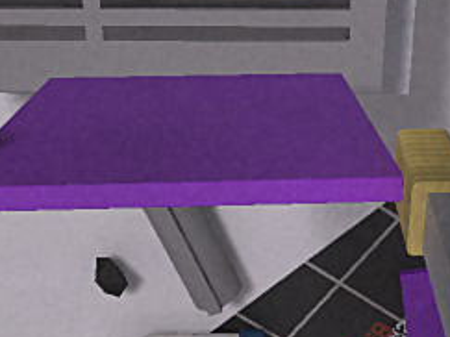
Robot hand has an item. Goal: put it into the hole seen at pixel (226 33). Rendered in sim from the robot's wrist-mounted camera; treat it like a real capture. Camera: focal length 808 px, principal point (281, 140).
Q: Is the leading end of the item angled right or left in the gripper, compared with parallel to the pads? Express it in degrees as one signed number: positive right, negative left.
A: -3
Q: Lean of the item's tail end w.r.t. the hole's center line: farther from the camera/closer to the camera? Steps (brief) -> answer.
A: Leading end at (197, 83)
50 mm back along its center line: (185, 149)
If it were straight, that would be at (170, 188)
The difference has a component of 40.2 px closer to the camera
At about 5.12 px/mm, that's 40.2 / 5.12 = 7.9 mm
Its tail end leans asin(7.9 / 50) = 9° that way, so its leading end points farther from the camera
Answer: closer
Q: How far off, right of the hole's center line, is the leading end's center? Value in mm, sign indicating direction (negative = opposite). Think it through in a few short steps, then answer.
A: Leading end at (197, 83), hole at (226, 33)
Gap along the axis ≈ 36.2 mm
Pushed straight in, it lands at (209, 34)
Its miss has a component of 15.8 px left
Scale that way ≈ 3.73 px/mm
Offset = 15.8 / 3.73 = 4.2 mm
Answer: -4.2
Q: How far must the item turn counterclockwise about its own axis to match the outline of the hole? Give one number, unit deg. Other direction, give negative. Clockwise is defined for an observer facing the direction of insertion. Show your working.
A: Across its leading end, its midline runs from (50, 85) to (340, 80)
Matched to the hole, that would run from (50, 85) to (340, 81)
So it's rolled about 0°
Answer: 0
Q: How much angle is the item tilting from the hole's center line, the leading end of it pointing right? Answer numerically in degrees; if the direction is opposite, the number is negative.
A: -1
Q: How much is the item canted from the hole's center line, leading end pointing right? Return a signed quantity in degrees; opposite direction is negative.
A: -1
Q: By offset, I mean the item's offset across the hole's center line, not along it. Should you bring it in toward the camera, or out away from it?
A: In toward the camera
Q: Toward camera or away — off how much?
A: 1.1 mm away from the camera.
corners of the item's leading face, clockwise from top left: (50, 77), (341, 72), (340, 88), (51, 94)
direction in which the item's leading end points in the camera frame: [-0.06, -0.29, 0.95]
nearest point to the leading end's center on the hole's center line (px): (216, 82)
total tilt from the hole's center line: 9 deg
